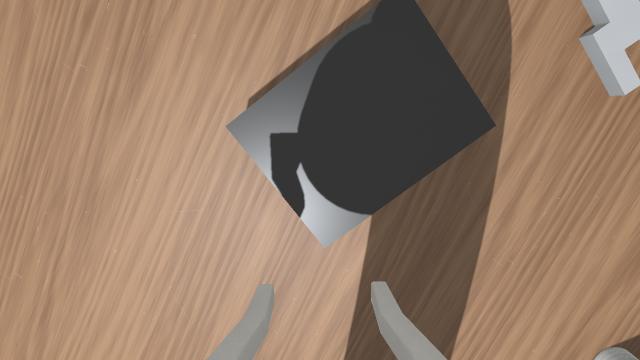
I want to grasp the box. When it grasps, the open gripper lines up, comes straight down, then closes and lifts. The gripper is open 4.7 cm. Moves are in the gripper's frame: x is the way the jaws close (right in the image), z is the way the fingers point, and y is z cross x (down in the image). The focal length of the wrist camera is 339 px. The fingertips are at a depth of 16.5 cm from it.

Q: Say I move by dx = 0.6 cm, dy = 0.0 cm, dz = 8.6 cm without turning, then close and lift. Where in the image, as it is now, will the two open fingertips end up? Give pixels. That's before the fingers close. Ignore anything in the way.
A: (297, 231) and (361, 230)

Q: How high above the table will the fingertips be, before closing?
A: 3.2 cm

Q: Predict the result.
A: It slips out as the fingers close.
